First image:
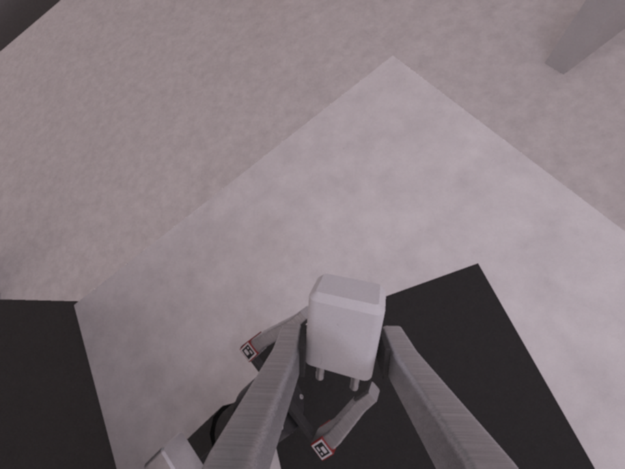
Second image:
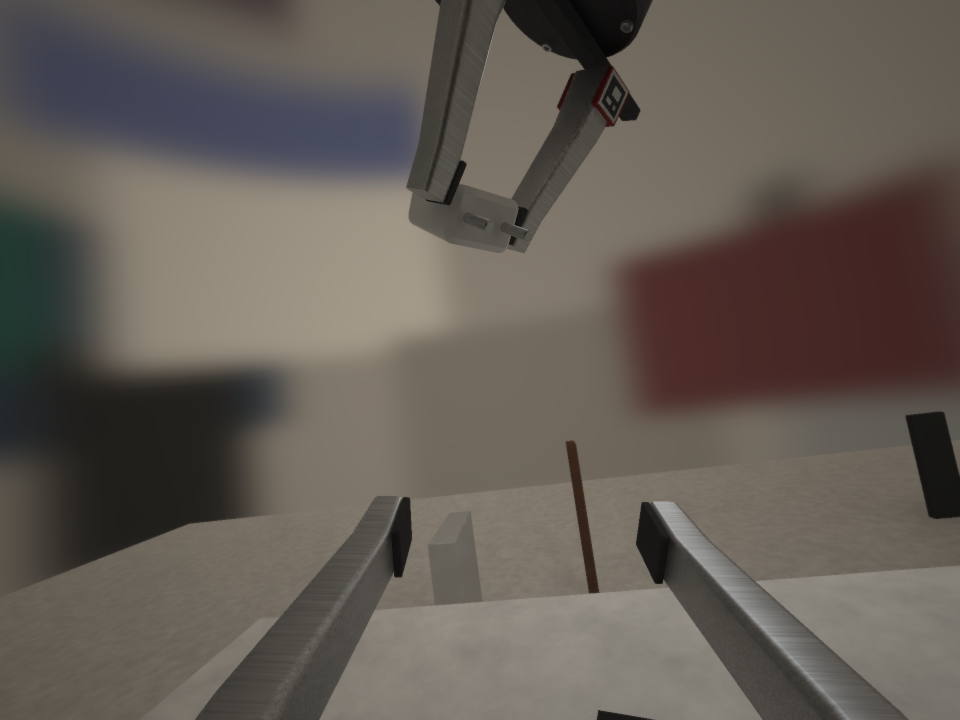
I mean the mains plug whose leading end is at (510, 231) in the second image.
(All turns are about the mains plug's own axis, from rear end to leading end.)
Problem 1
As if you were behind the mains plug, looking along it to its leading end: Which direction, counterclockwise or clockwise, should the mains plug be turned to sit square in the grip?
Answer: Counterclockwise
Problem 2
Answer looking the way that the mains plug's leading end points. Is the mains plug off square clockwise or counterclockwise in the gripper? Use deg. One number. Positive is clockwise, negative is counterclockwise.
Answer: +15
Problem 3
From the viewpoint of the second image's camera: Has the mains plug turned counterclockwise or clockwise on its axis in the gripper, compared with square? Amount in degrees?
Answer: Counterclockwise, 15 deg
